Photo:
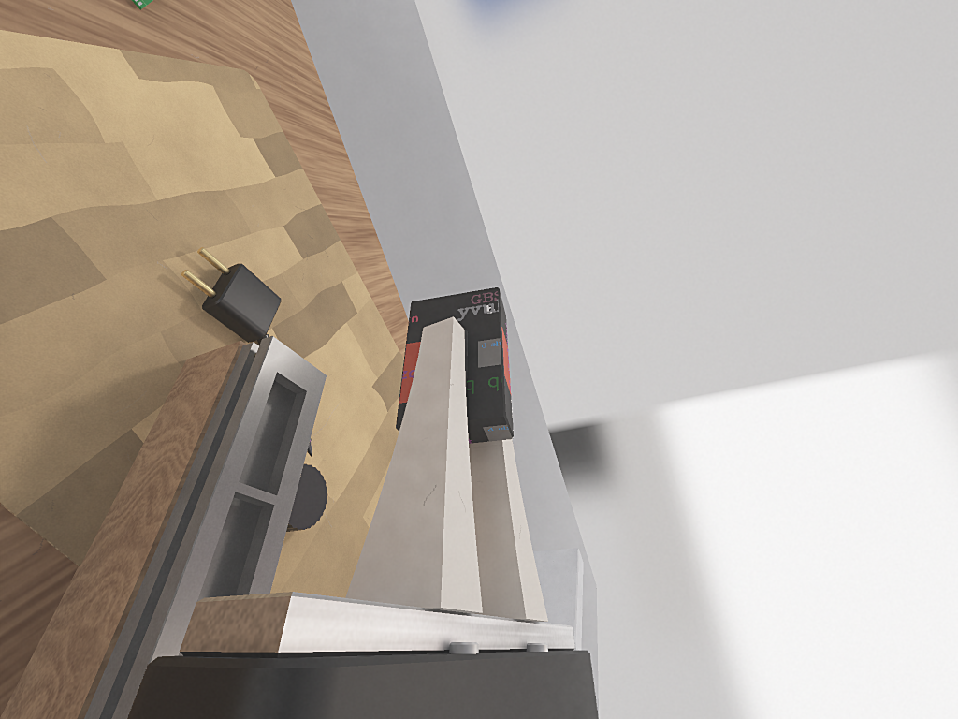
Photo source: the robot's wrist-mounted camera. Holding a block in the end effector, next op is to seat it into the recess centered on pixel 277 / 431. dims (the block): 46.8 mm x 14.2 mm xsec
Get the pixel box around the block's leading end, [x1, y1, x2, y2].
[395, 303, 423, 447]
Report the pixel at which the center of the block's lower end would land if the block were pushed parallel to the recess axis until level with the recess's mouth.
(219, 421)
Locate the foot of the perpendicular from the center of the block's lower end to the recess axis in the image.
(449, 390)
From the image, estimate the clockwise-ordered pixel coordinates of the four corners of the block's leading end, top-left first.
(410, 303), (423, 328), (412, 447), (395, 427)
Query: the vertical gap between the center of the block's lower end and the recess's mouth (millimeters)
86.6
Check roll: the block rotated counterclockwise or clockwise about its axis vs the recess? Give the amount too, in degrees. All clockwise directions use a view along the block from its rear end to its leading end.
0 deg
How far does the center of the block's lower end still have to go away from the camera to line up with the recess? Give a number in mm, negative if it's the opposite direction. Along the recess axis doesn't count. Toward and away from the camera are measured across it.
25.1
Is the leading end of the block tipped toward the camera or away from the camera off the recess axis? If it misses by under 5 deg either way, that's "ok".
Toward
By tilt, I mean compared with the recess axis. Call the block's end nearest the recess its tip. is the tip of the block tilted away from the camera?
no
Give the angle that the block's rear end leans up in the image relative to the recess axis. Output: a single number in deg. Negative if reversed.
-6
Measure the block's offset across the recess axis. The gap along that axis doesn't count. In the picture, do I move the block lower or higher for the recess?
Move it lower in the picture.
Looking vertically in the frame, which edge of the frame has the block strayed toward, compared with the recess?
The top edge
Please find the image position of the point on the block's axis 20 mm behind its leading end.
(472, 362)
